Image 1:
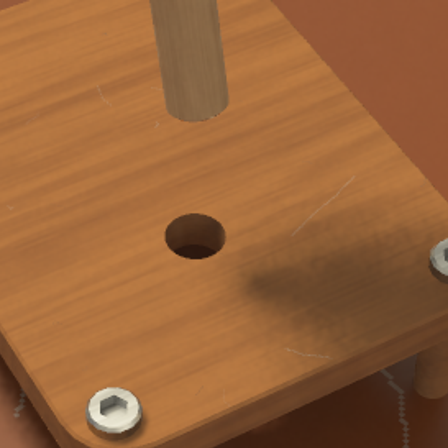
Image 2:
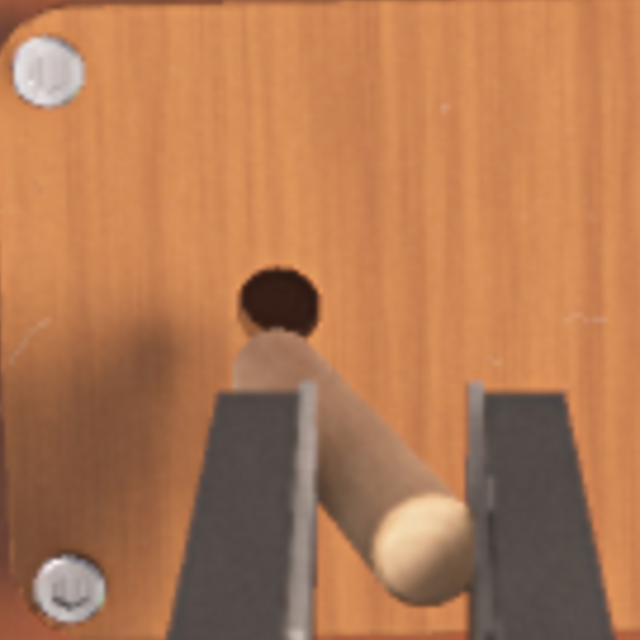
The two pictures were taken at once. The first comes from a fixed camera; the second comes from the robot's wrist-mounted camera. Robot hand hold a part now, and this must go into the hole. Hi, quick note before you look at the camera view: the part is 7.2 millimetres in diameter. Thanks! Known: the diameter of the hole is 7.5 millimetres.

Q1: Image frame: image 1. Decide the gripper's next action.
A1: Tilt the part's back end 7.9 deg right and 11.4 deg to the near side, pivoting on its tip. Shift the part 0.6 mm to the near side. Then push it straight in.
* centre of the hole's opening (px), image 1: (195, 236)
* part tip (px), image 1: (197, 106)
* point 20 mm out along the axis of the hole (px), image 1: (198, 117)
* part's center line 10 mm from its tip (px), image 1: (187, 28)
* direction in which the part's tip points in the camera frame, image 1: [0.10, 0.74, 0.66]
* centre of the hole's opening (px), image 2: (278, 308)
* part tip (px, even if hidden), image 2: (274, 372)
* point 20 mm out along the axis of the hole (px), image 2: (268, 365)
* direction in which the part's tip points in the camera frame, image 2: [-0.25, -0.14, 0.96]
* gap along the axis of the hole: 21.2 mm
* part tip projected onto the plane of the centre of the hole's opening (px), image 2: (285, 311)
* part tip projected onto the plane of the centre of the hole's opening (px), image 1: (195, 232)
